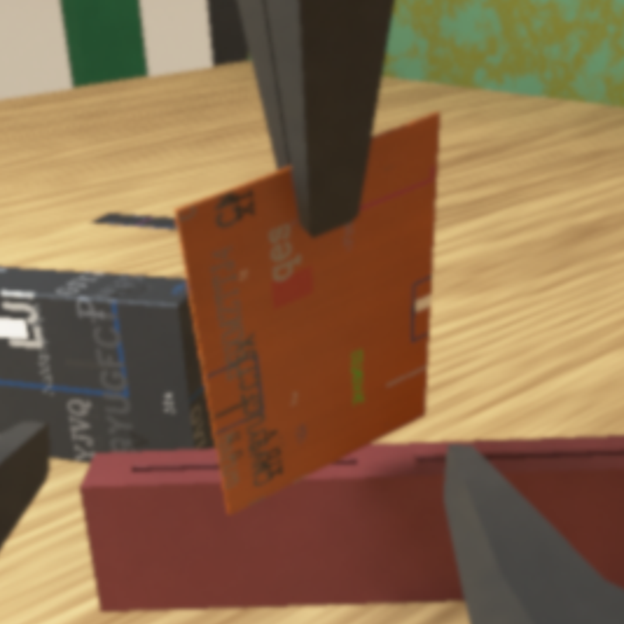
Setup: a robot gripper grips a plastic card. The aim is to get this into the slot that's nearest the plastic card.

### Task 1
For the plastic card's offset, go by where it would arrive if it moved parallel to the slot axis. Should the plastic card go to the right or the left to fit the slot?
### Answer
It should go to the left.
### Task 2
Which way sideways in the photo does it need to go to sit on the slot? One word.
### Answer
left
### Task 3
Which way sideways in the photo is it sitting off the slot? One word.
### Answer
right
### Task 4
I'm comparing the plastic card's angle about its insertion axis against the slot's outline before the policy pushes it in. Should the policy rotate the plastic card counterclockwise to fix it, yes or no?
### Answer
No.
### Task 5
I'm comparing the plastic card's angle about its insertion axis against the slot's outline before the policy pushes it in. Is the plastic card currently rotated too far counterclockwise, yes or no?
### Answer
Yes.
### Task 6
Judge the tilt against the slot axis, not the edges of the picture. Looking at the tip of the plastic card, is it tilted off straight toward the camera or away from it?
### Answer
Away
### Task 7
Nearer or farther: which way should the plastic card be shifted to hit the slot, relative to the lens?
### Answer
Farther
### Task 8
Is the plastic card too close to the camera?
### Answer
Yes.
